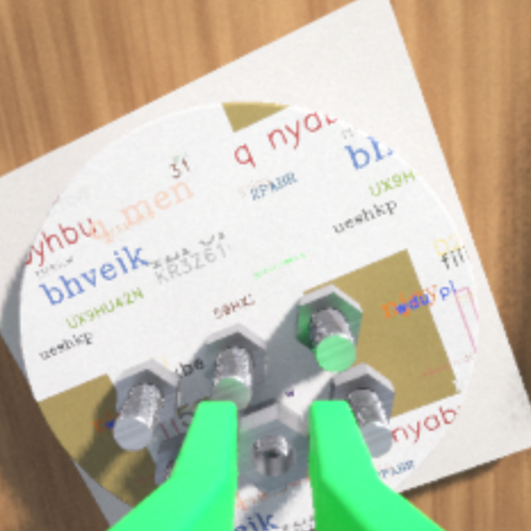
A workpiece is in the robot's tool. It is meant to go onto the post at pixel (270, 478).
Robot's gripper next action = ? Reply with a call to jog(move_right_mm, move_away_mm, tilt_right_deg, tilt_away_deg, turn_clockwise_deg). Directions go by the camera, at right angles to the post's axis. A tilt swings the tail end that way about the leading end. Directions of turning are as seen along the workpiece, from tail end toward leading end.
jog(-0.4, 10.3, 0, 0, 0)
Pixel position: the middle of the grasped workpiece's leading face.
(272, 438)
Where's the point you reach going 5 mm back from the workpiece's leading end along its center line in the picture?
(272, 451)
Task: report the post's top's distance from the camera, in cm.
14.3 cm
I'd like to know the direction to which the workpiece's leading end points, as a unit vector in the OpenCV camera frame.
[0.07, -0.33, 0.94]
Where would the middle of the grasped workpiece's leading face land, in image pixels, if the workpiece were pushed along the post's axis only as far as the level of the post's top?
(272, 431)
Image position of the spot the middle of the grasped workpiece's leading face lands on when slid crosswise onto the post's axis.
(270, 486)
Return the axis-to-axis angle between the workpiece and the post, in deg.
0
